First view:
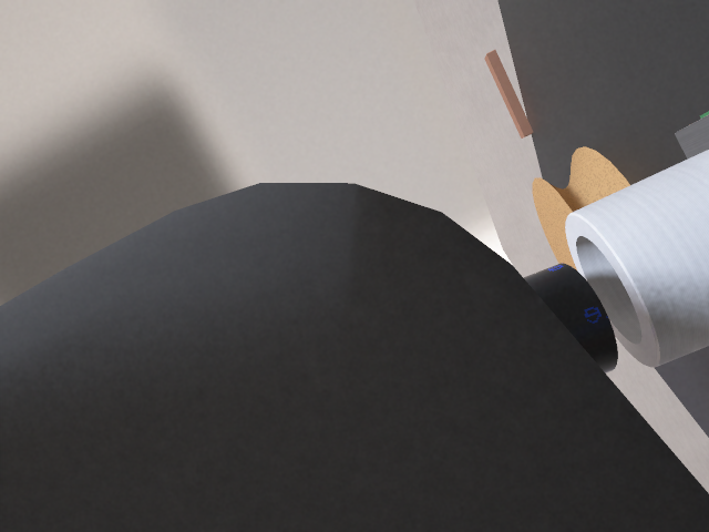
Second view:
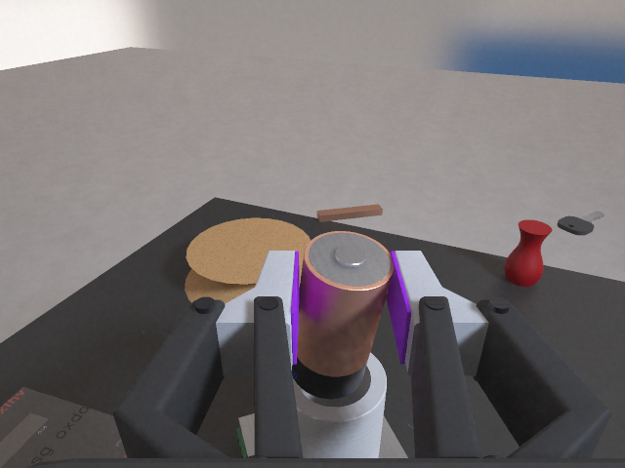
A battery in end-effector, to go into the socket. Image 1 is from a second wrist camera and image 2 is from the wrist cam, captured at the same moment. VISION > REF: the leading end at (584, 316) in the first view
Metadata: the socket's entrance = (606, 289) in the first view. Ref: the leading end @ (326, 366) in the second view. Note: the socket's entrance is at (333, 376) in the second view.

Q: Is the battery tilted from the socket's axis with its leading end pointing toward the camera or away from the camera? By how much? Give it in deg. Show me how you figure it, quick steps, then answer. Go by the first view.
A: If it were straight, the battery would be seen about 80° from end-on
It's seen about 70° from end-on
Its rear end leans 80 - 70 = 10° toward the camera, so its leading end points away from the camera
Answer: away, 10°
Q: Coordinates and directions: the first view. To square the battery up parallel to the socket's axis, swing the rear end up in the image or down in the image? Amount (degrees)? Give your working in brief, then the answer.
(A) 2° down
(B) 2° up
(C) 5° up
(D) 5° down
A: Leading end at (584, 316)
10 mm back along its center line: (542, 331)
If it were straight, that would be at (542, 333)
The difference has a component of 1.8 px up in the image
At about 4.55 px/mm, that's 1.8 / 4.55 = 0.4 mm
Its rear end leans asin(0.4 / 10) = 2° that way, so its leading end points down in the image
Answer: A
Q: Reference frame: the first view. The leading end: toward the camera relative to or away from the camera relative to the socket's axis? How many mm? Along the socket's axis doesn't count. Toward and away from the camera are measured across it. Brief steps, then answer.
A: The first view: leading end at (584, 316), socket at (606, 289)
The second view: leading end at (326, 366), socket at (333, 376)
Let g be the gap along the axis, d the offset away from the first view's camera, and s the offset downward in the first view
s ≈ 3.5 mm
In the first view it looks 6.8 mm out along the axis: 0.97 g + 0.23 d = 6.8
In the second view it looks -2.6 mm across the axis (right is positive): -0.56 d - 0.83 s = -2.6
Solving: g = 7.1 mm, d = -0.5 mm
Answer: toward, 0.5 mm
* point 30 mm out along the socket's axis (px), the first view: (483, 342)
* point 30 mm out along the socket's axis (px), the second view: (335, 311)
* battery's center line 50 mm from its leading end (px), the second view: (349, 257)
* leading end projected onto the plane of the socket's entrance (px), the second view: (326, 380)
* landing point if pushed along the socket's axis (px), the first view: (614, 303)
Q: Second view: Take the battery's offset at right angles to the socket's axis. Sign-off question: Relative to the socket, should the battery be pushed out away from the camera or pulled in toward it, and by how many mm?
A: Out away from the camera, 2.3 mm
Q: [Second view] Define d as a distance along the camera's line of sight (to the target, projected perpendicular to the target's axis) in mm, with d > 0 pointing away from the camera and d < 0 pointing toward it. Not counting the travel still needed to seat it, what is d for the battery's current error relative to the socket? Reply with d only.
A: -2.3
